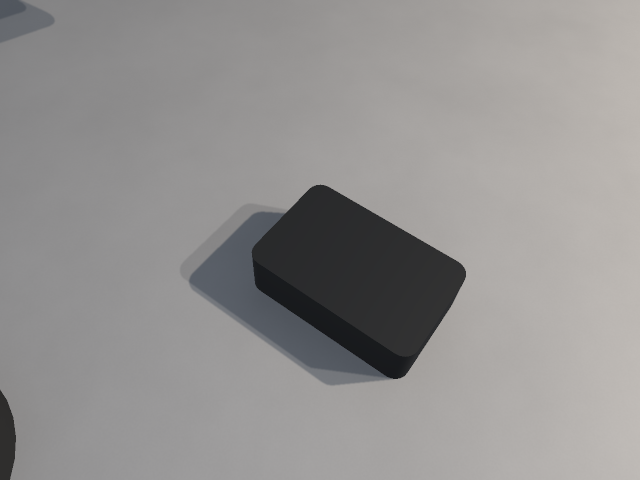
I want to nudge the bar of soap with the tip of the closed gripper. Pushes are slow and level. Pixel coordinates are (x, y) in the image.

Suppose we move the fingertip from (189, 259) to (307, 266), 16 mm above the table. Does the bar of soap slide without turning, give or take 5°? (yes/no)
yes
